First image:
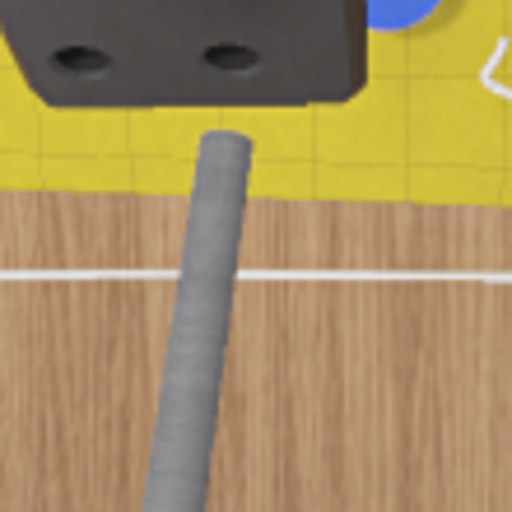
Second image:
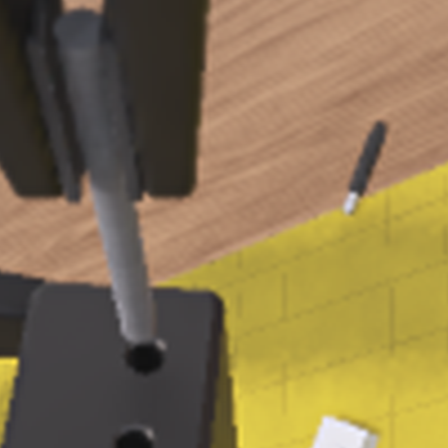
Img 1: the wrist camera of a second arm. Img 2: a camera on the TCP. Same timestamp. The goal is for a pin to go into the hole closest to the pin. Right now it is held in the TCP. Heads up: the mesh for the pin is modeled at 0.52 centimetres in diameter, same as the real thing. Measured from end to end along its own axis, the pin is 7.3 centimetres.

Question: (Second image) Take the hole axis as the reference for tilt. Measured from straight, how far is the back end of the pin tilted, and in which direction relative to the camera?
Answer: 4.7°, toward the camera

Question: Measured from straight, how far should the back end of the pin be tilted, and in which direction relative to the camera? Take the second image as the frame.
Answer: 4.7°, away from the camera

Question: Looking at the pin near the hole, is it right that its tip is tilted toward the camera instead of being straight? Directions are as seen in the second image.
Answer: No
